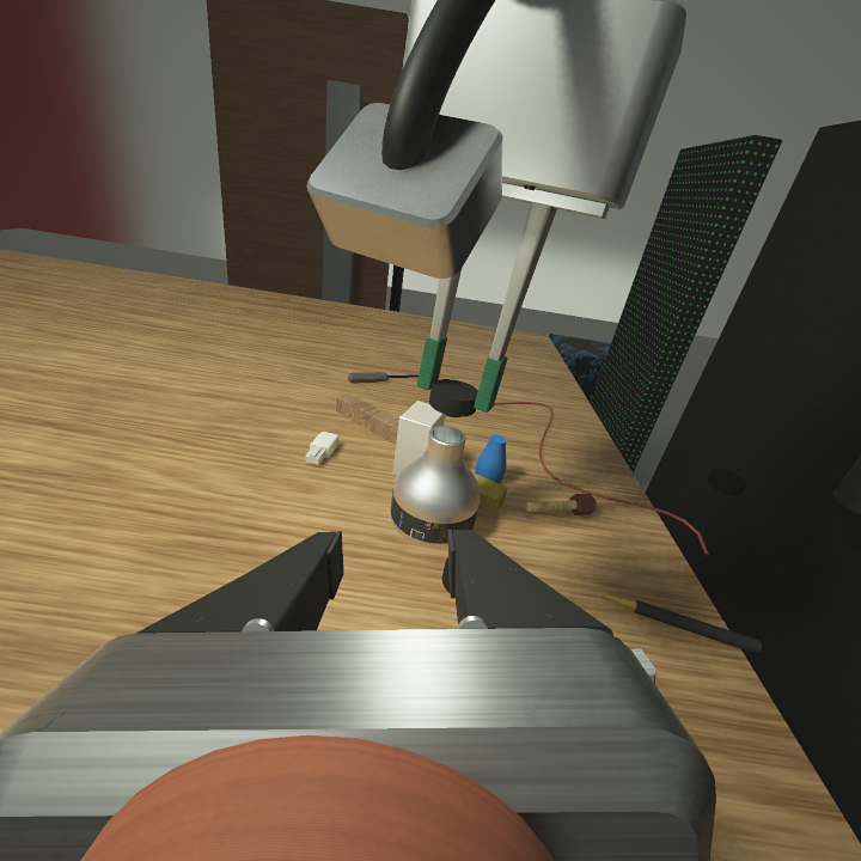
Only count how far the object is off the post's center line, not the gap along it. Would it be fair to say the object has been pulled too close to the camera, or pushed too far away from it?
pulled

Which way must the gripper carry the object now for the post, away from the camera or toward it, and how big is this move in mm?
Away from the camera, 6 mm.

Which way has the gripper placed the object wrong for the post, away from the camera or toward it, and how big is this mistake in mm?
Toward the camera, 6 mm.
